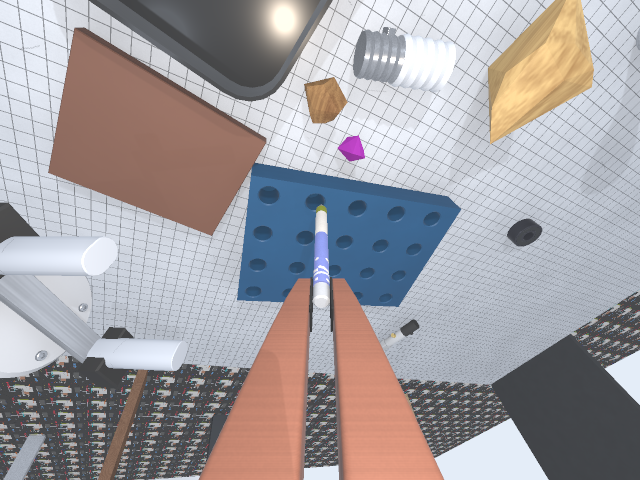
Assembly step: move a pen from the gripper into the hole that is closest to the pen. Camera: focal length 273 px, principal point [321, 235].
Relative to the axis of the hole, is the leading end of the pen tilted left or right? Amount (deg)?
Right, 7 degrees
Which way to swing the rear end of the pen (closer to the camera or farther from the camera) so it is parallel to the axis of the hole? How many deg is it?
Farther, 9 degrees
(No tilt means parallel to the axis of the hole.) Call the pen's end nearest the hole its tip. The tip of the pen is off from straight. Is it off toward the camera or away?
away
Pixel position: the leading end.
[321, 204]
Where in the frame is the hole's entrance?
[315, 202]
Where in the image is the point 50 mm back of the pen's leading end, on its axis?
[321, 234]
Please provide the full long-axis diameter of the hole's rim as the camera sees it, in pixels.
19 px
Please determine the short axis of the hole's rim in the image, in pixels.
16 px
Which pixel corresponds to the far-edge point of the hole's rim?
[317, 210]
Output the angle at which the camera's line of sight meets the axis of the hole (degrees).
32 degrees
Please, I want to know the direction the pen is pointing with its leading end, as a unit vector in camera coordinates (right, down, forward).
[0.00, -0.52, 0.85]
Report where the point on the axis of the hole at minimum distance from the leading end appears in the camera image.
[315, 205]
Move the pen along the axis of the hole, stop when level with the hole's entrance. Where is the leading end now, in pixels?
[320, 201]
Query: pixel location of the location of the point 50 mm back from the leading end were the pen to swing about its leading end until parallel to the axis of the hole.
[331, 241]
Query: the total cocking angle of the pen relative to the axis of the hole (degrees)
11 degrees
